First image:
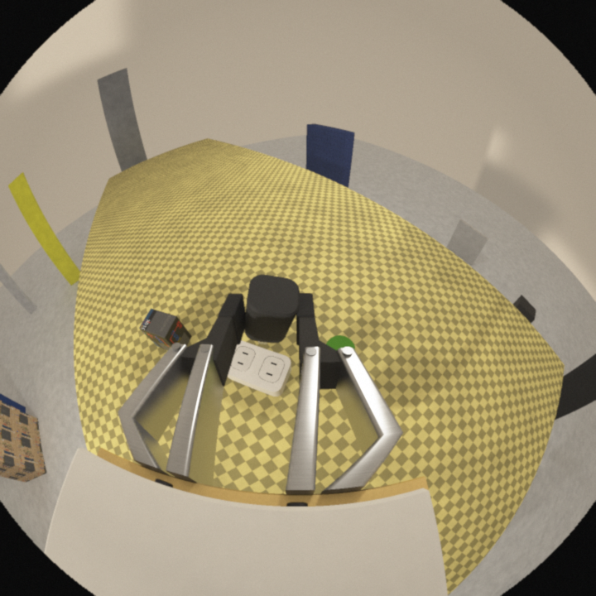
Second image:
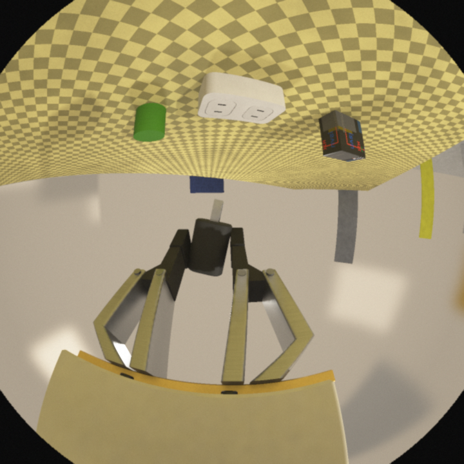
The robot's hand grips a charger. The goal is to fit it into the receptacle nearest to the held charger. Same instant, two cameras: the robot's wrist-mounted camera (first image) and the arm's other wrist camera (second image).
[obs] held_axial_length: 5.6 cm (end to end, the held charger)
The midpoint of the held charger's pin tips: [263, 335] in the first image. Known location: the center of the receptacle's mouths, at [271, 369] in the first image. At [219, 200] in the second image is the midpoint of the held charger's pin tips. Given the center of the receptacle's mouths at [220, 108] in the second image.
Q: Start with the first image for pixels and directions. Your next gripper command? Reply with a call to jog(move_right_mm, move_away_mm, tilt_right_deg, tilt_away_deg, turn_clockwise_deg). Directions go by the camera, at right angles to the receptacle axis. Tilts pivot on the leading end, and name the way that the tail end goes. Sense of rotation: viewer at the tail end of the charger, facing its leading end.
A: jog(-1.3, 2.8, -12, 9, 19)

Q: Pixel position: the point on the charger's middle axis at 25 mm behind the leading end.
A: [267, 320]

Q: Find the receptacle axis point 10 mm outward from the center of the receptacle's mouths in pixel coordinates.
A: [270, 365]

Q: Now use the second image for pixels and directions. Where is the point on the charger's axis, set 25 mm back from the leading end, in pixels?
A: [212, 231]

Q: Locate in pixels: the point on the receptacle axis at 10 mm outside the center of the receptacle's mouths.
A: [220, 118]

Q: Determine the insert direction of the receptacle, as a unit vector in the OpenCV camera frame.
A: [-0.03, -0.98, -0.18]

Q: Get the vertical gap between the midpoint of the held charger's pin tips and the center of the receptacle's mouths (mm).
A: 79

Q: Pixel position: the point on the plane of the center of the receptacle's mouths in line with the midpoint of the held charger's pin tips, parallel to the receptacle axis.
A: [217, 107]

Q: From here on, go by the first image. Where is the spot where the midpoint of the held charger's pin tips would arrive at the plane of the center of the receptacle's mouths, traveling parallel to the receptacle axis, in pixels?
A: [273, 371]
